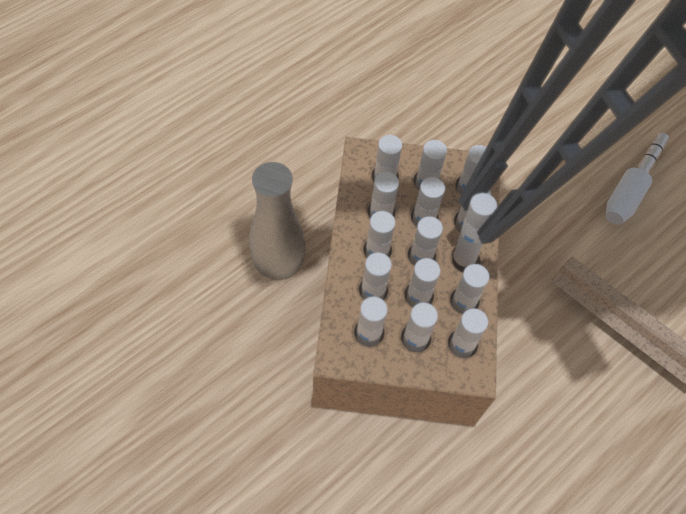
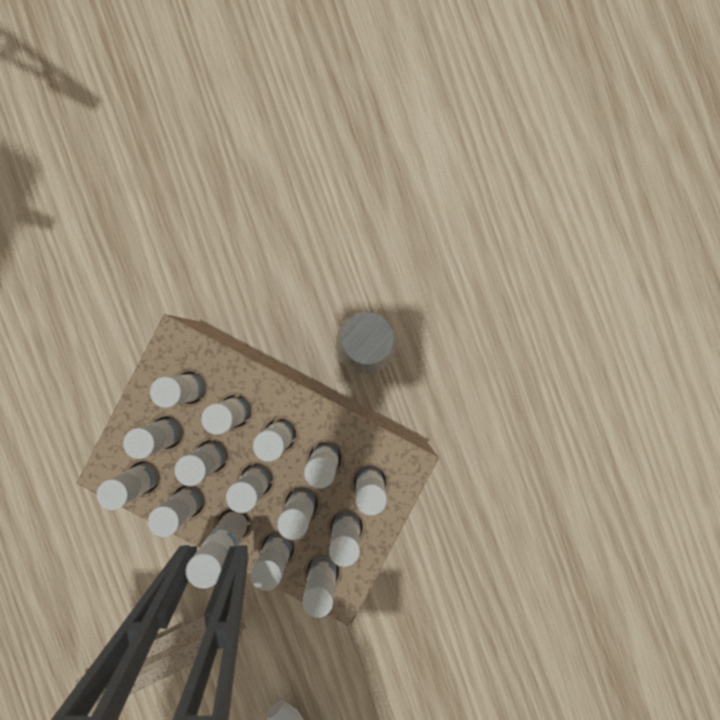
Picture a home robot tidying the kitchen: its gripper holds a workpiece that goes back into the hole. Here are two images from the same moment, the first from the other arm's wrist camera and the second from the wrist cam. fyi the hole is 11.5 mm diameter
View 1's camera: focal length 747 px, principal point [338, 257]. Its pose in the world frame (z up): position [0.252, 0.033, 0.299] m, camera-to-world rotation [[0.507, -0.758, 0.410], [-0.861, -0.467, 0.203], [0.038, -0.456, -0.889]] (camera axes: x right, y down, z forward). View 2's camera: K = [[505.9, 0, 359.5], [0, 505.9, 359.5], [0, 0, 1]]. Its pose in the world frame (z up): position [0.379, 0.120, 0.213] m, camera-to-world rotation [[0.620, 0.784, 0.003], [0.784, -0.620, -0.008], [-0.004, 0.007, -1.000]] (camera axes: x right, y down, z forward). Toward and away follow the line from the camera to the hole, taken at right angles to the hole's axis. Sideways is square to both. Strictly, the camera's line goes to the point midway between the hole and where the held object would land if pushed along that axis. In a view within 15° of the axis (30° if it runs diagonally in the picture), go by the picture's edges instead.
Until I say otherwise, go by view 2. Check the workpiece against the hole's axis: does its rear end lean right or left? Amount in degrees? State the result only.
Right, 2°
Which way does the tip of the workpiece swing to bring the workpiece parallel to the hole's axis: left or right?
Right
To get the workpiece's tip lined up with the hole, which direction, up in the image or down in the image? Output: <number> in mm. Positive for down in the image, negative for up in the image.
0.6
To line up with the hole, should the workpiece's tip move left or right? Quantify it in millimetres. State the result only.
Left, 0.8 mm
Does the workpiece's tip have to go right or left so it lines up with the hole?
Left
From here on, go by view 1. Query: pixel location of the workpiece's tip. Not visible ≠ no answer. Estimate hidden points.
[464, 257]
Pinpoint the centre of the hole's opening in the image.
[466, 258]
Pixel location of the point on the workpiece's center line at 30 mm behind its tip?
[479, 216]
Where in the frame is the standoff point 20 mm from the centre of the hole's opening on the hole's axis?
[477, 234]
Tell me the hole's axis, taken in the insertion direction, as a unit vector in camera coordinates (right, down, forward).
[-0.04, 0.46, 0.89]
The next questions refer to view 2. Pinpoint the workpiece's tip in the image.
[234, 524]
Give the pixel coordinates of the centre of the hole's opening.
[232, 525]
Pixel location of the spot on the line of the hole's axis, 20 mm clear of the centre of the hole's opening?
[215, 547]
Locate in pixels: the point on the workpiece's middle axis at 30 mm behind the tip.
[211, 559]
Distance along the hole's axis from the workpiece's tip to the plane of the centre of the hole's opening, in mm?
0.3 mm
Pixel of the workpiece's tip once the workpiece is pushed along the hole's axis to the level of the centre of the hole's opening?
[234, 523]
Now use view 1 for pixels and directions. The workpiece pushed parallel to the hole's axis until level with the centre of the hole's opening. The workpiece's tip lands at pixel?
[464, 257]
